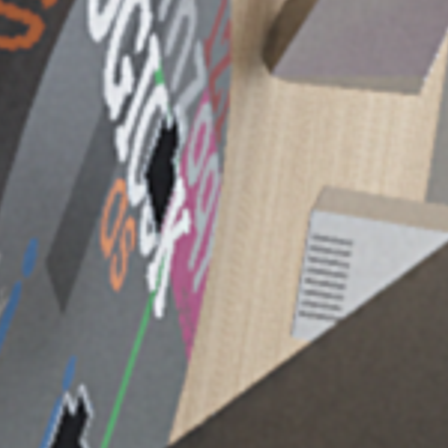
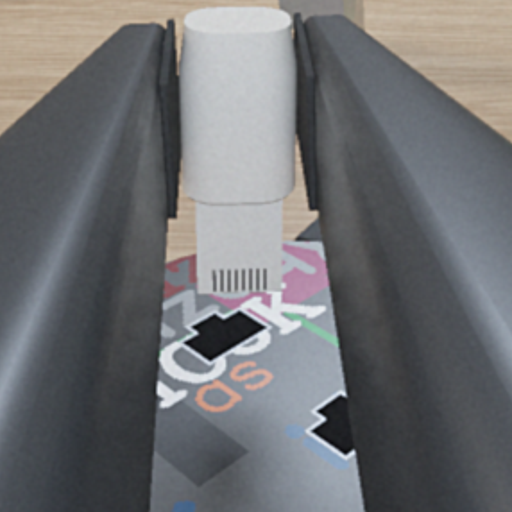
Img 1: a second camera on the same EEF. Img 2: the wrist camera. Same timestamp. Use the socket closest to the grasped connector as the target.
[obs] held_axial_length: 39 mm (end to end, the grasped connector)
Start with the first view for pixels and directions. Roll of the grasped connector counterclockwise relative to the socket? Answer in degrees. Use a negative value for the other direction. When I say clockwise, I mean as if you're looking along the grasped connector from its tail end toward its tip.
-40
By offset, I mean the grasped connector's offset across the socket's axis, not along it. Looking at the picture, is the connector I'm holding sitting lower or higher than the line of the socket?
lower
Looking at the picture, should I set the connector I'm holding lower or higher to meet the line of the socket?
higher
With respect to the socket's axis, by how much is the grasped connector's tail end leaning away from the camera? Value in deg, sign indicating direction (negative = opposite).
2
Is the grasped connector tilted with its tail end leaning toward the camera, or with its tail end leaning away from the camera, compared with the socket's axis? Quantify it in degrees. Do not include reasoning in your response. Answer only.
Away, 2 degrees
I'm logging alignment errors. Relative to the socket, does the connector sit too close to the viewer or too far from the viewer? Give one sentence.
It sits too close to the viewer.
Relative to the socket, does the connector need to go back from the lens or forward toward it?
Back from the lens, 7 mm.
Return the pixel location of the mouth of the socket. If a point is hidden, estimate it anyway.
(160, 176)
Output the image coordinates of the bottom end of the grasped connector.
(306, 259)
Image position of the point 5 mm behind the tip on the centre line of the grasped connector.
(364, 269)
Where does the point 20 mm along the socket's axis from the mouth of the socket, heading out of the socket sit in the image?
(383, 210)
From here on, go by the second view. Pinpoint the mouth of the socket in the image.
(225, 335)
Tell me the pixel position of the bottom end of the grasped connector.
(239, 281)
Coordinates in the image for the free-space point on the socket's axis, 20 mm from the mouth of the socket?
(220, 221)
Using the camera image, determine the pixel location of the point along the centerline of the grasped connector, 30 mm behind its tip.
(238, 84)
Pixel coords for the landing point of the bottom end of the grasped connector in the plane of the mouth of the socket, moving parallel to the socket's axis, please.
(242, 368)
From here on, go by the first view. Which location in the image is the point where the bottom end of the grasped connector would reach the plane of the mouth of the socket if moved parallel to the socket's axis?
(130, 233)
